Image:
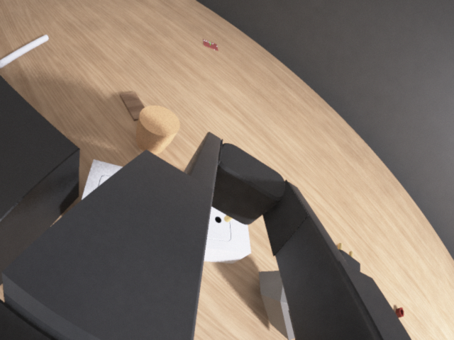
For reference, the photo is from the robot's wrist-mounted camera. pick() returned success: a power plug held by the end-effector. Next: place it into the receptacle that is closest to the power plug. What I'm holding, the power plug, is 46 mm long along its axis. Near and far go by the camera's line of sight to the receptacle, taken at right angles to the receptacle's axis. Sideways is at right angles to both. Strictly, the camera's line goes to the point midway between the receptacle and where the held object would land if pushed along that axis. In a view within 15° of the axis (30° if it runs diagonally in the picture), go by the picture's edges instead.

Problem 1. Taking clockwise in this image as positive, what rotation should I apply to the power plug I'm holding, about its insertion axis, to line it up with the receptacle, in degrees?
-21°
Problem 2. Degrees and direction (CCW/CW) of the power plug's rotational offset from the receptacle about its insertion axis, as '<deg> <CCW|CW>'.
21 CW
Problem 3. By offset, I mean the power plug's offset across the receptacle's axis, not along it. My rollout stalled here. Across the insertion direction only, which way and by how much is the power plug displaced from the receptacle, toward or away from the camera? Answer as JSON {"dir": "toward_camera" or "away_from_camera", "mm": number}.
{"dir": "toward_camera", "mm": 2.0}
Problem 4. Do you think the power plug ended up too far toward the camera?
Yes
